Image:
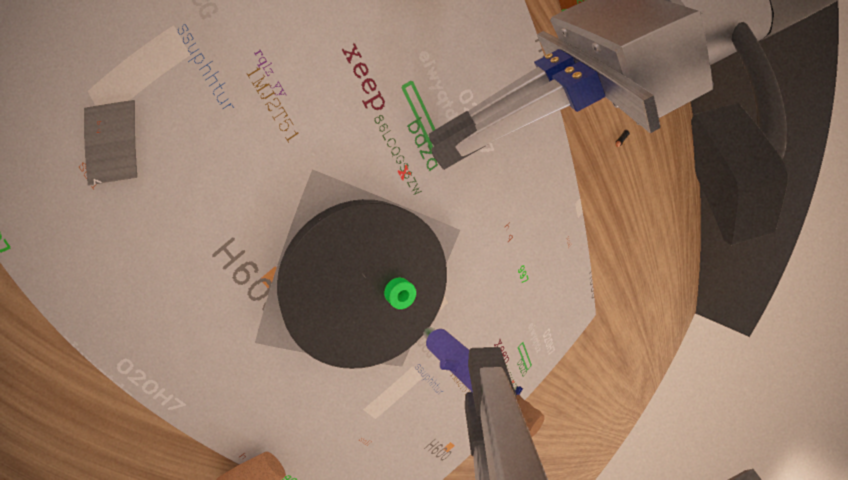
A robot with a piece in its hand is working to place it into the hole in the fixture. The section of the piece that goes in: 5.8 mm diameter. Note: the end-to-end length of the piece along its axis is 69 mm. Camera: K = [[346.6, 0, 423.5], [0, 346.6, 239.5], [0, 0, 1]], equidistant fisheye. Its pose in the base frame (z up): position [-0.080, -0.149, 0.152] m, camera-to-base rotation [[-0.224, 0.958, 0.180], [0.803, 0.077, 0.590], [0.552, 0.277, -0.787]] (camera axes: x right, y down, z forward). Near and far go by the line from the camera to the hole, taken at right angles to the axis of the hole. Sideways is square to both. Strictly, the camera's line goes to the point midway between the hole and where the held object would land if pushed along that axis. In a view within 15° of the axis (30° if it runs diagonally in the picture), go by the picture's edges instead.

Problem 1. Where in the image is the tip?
(429, 332)
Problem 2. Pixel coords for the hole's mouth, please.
(403, 296)
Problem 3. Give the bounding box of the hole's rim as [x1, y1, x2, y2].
[397, 289, 409, 302]
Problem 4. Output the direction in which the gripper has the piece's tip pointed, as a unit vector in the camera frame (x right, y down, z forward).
[-0.45, -0.21, 0.87]
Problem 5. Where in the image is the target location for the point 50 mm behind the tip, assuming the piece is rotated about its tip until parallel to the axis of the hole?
(502, 397)
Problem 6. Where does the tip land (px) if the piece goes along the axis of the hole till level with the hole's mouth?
(402, 307)
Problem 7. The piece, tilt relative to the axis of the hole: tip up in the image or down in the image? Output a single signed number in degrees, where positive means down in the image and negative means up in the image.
0.2
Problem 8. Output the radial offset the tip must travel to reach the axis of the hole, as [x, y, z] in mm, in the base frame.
[-6.4, -1.1, -0.2]
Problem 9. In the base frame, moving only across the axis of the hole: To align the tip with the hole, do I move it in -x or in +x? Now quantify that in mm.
-x, 6 mm
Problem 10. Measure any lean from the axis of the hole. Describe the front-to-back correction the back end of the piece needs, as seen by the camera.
Leaning away from the camera
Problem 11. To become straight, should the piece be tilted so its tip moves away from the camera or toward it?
It should be tilted so its tip moves toward the camera.
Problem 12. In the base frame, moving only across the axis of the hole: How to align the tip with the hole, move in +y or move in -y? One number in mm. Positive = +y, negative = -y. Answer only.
-1
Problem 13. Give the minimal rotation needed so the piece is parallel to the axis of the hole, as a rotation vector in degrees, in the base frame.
[-3, 2, 0]
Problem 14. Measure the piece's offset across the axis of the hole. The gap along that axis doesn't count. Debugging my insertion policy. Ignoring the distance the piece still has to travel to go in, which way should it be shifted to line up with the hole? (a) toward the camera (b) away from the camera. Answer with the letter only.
a
